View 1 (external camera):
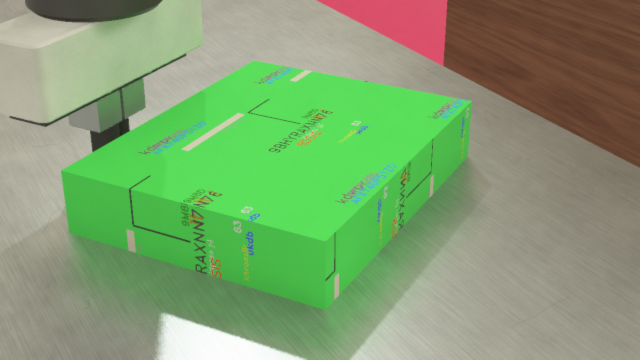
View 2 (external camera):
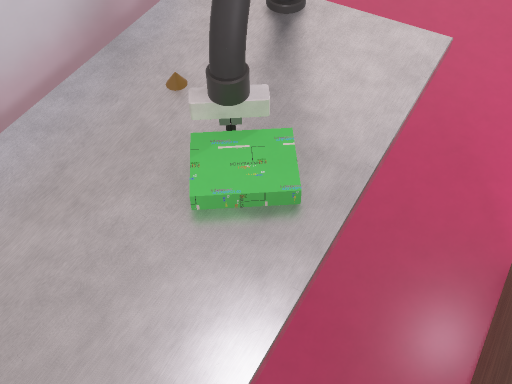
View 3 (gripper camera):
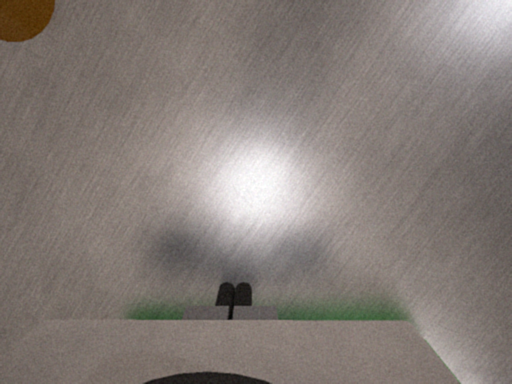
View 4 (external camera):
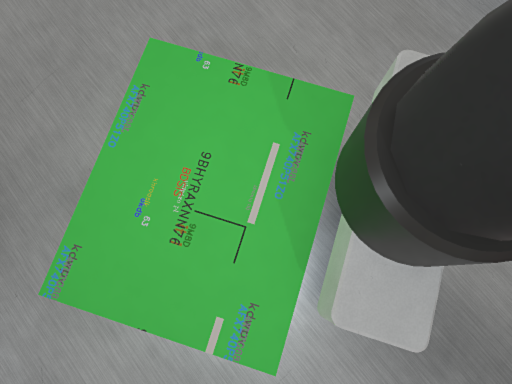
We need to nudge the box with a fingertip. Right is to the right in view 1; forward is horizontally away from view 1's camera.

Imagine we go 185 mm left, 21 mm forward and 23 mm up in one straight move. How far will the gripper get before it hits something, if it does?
All the way
